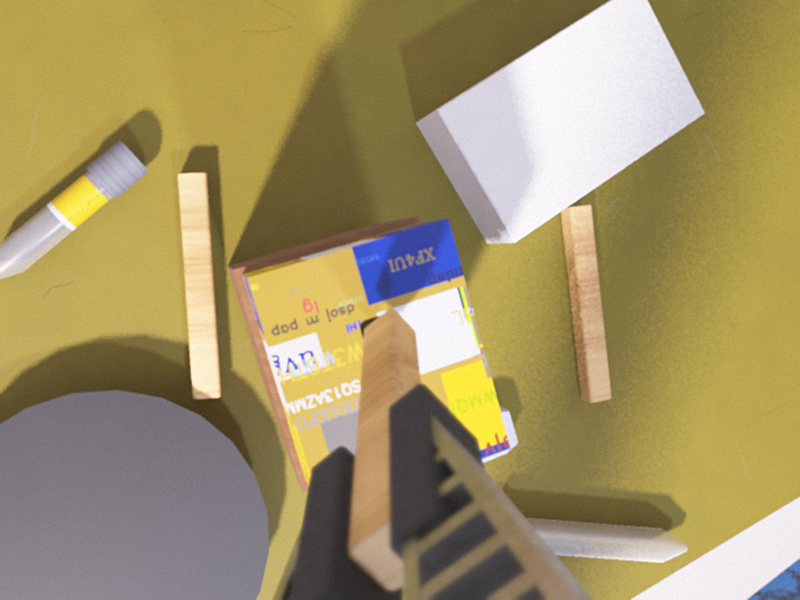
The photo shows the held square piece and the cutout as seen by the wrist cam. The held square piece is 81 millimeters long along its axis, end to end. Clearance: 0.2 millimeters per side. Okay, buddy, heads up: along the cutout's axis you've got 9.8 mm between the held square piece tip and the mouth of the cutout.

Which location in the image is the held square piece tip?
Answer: (390, 332)

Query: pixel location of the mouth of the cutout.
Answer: (383, 335)

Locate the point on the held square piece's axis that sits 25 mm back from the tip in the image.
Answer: (390, 378)

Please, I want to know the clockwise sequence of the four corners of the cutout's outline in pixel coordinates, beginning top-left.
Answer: (358, 322), (396, 309), (407, 348), (369, 361)

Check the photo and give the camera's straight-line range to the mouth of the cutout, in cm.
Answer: 19.0 cm

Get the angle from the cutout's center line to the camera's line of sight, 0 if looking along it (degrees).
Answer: 14.3

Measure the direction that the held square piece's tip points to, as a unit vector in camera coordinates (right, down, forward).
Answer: [-0.02, -0.35, 0.94]

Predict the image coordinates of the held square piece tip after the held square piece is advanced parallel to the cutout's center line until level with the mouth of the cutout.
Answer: (381, 328)

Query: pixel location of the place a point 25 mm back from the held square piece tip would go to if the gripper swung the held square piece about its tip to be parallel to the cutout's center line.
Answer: (418, 344)

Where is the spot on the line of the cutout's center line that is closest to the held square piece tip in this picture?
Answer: (392, 339)

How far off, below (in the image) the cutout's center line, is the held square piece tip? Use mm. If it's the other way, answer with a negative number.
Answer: -1.7

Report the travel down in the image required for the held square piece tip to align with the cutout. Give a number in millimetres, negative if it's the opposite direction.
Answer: 1.7

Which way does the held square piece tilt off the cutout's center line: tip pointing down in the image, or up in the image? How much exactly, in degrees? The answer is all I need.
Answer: 16.8° up

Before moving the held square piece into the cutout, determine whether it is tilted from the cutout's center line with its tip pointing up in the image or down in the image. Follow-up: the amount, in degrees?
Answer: 16.8° up

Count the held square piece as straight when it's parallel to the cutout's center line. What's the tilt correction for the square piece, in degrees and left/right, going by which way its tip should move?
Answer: 12.5° left

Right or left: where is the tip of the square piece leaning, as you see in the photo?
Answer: right

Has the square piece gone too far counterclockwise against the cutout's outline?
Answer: Yes

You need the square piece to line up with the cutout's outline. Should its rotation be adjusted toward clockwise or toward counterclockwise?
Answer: It should be adjusted toward clockwise.
